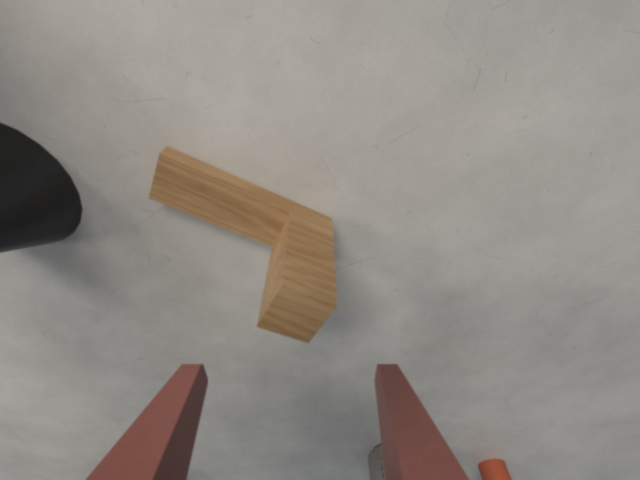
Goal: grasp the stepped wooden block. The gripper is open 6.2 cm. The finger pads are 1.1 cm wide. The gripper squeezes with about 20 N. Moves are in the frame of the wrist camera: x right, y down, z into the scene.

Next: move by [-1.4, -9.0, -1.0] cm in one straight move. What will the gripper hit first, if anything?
Nothing

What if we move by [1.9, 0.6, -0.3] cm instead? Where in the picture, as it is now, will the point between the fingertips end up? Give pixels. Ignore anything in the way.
[342, 390]

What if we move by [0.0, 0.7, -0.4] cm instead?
[289, 395]

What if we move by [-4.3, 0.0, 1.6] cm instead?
[190, 356]

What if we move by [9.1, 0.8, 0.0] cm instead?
[541, 393]

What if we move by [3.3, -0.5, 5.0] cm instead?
[362, 323]

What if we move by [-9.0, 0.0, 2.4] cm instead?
[89, 349]

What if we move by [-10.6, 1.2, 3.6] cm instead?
[73, 366]

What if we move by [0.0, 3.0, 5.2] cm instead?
[299, 388]
